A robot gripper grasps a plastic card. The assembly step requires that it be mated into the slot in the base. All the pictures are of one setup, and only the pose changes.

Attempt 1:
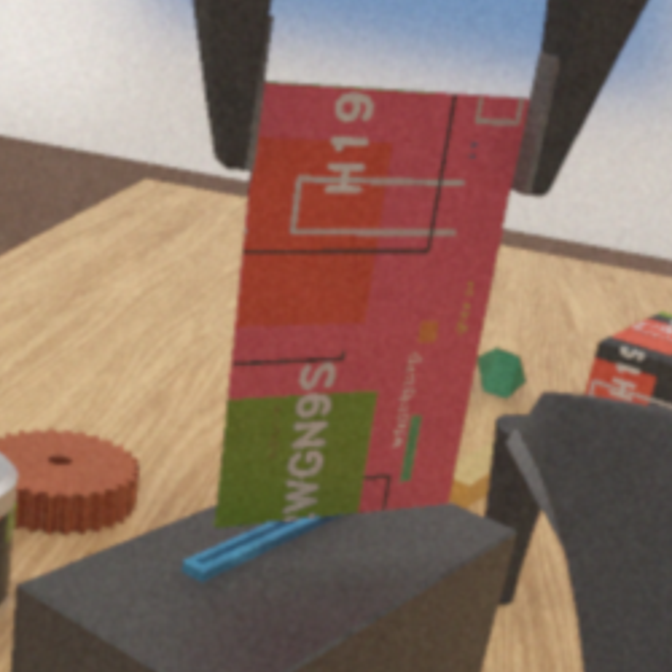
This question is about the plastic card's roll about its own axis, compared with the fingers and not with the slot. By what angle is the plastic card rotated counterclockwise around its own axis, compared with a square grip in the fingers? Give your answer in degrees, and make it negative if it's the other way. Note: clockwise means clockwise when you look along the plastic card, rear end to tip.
3

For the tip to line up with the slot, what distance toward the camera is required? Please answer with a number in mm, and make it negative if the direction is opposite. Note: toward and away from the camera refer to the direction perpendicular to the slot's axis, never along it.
-7.0

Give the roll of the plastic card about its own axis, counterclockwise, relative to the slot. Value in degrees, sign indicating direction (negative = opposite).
-29

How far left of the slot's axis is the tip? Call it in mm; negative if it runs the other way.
-10.6
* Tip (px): [336, 515]

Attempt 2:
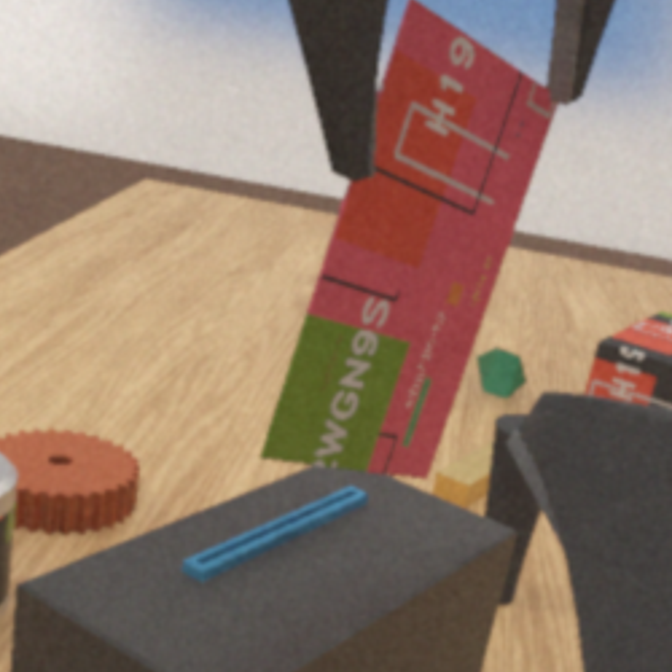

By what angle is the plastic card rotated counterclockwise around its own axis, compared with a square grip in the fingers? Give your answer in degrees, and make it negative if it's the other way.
2

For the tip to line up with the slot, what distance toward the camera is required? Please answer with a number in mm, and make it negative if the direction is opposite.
-8.1

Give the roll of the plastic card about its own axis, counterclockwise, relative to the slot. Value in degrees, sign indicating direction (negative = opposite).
-9

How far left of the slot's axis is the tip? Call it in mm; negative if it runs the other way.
-11.7
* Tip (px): [350, 469]

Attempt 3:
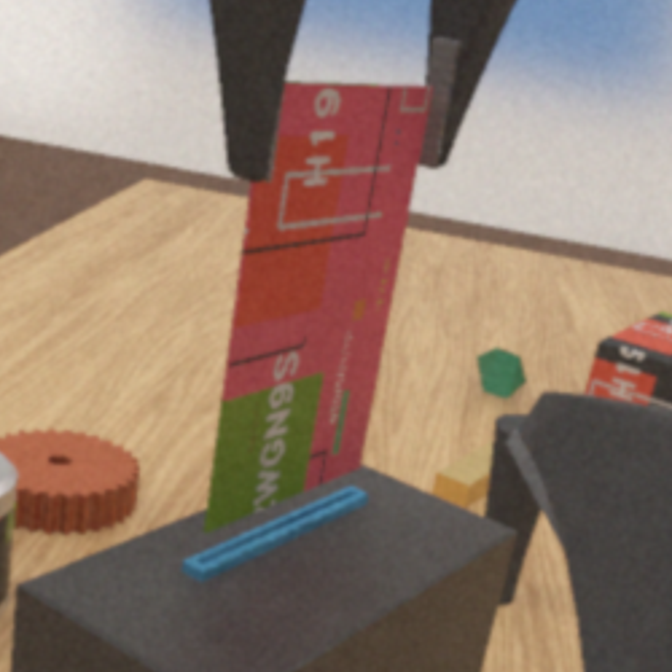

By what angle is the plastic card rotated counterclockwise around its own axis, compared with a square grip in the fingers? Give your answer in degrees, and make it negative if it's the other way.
0

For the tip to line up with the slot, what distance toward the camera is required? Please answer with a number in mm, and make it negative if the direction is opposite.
0.0

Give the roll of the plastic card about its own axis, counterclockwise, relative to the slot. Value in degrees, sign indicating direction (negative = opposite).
0

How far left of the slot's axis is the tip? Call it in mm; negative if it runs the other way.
0.0
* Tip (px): [288, 497]

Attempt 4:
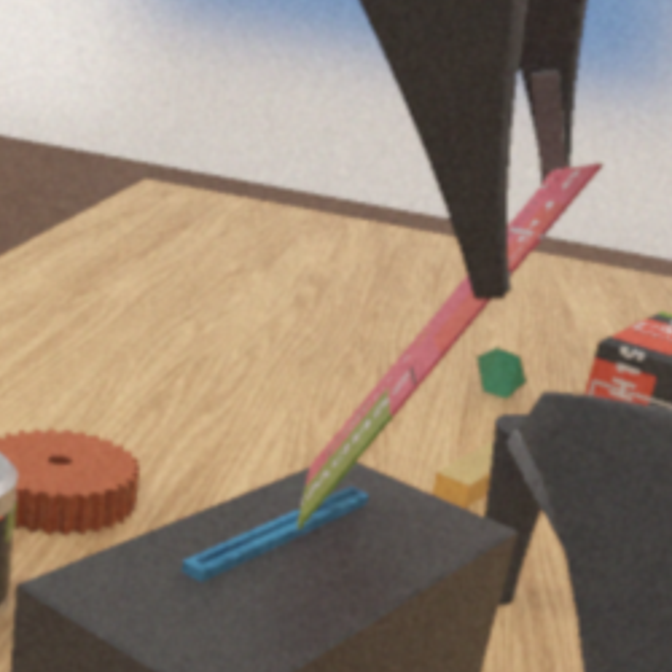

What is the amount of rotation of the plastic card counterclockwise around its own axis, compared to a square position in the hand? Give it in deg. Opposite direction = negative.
3

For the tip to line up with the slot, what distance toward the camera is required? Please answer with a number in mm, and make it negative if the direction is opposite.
-1.3

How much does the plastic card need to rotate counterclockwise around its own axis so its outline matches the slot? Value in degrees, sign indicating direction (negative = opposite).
-30

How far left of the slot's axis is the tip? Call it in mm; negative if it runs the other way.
-3.5
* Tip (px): [305, 493]

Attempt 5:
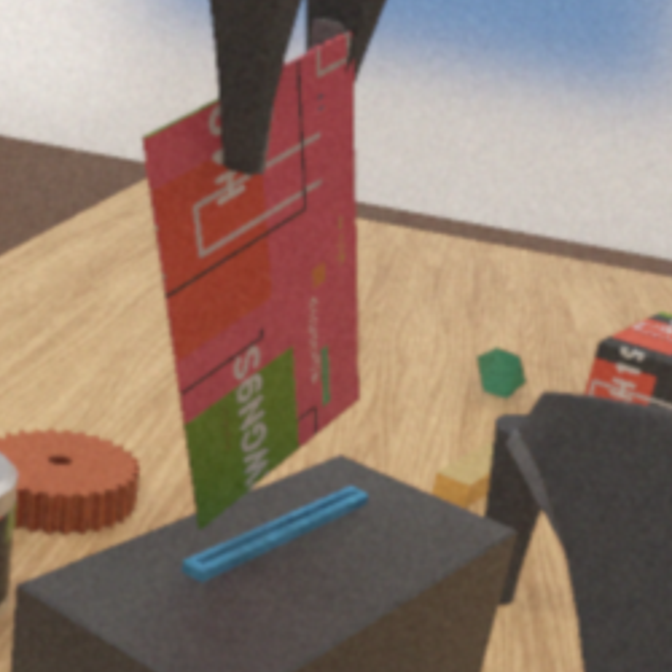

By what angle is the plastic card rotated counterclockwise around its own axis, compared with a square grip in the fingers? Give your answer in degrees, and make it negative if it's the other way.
-15

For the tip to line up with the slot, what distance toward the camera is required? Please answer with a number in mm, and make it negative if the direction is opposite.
7.8

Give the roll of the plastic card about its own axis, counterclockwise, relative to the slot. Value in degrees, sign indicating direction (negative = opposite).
-1

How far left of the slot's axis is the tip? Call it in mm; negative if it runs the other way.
2.2
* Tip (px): [283, 461]

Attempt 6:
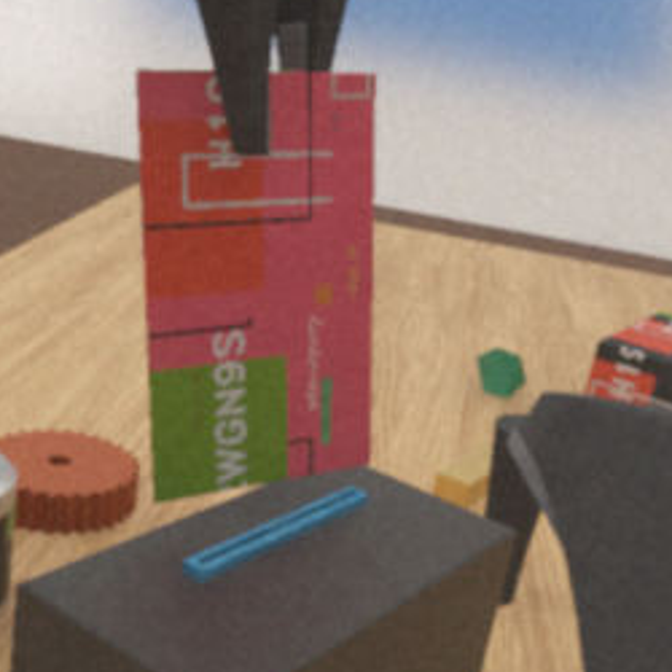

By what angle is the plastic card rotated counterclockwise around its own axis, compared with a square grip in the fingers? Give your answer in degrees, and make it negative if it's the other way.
-27

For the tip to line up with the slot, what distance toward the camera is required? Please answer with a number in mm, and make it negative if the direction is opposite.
6.9

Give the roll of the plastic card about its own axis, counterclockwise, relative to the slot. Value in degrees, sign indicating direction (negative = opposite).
-22

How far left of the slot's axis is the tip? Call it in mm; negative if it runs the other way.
4.9
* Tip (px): [267, 482]

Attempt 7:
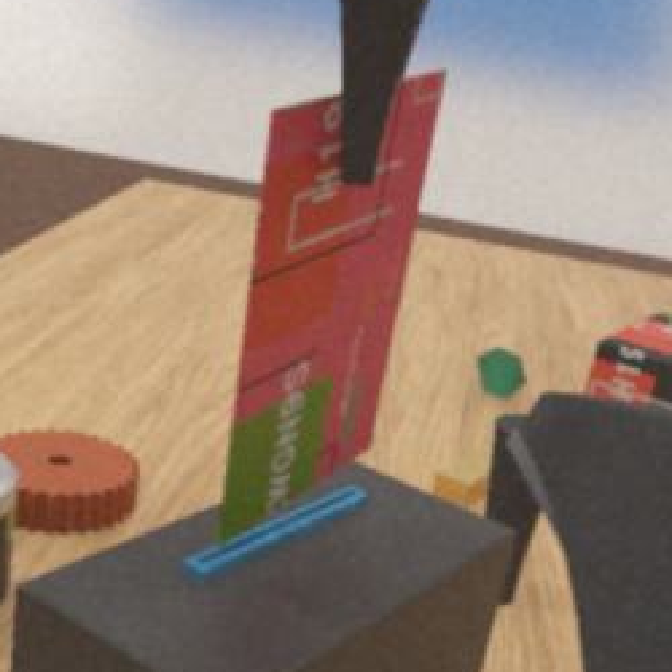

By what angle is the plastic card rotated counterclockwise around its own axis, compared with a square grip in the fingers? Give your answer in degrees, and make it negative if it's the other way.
-28

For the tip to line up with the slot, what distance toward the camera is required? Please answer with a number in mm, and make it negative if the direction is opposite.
-1.4

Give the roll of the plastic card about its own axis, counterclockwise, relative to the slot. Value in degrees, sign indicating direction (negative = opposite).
2

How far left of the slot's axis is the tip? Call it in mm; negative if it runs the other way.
-2.2
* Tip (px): [299, 493]

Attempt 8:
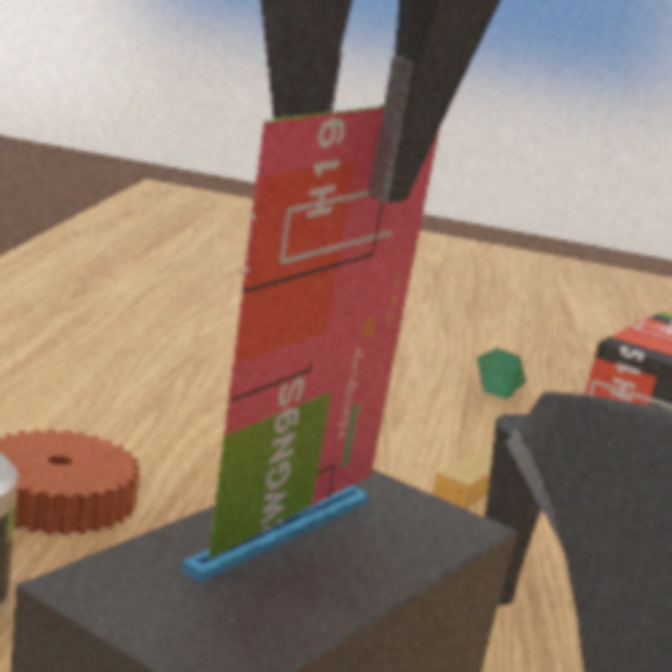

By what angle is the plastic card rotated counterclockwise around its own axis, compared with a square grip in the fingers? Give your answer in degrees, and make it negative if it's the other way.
26

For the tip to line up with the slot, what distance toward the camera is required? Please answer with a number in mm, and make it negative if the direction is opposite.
-1.4

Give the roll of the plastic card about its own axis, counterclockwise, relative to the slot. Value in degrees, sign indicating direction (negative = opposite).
-1

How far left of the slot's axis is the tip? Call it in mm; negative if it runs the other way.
-2.2
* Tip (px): [295, 513]
